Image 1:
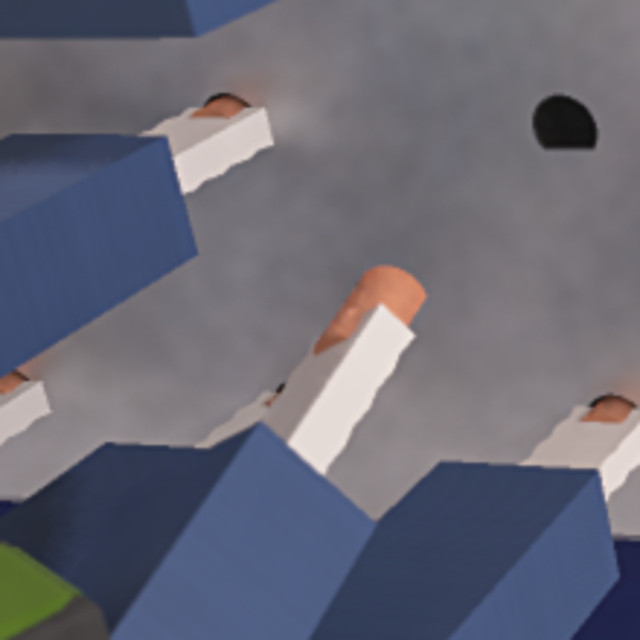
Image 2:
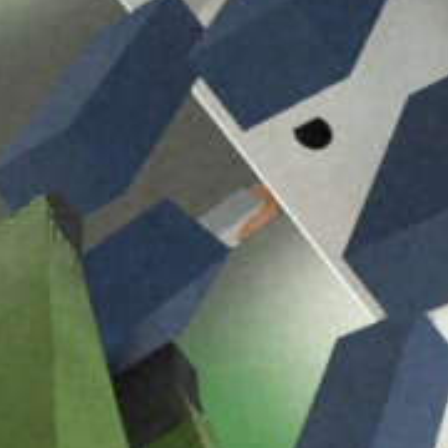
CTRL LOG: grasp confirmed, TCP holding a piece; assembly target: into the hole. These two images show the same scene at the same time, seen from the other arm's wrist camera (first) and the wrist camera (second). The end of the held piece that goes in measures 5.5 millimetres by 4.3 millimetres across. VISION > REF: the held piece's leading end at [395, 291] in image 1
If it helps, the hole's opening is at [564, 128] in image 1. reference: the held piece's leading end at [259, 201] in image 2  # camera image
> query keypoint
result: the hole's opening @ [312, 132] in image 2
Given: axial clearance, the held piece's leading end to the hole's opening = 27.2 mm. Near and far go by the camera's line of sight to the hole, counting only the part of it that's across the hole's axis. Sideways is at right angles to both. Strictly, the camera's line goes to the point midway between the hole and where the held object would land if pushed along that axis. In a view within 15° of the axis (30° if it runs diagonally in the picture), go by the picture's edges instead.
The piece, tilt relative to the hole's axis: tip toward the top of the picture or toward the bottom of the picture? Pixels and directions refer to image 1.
up

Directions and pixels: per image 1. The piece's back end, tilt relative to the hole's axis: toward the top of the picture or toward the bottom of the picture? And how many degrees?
down, 14 deg

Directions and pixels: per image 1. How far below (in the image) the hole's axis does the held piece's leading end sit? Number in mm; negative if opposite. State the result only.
2

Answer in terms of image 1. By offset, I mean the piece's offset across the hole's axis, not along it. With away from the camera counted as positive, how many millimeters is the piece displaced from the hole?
5 mm

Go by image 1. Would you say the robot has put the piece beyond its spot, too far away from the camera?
Yes

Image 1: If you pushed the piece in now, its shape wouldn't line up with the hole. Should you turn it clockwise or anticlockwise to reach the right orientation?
Turn it clockwise.

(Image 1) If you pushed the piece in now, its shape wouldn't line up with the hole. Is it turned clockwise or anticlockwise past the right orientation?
It's turned anticlockwise past it.
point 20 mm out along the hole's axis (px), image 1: [458, 207]
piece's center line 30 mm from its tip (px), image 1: [212, 565]
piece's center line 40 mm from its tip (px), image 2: [109, 315]
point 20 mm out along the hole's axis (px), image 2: [277, 203]
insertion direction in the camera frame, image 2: [0.34, -0.50, 0.80]
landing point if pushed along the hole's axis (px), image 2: [309, 103]
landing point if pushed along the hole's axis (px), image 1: [546, 175]
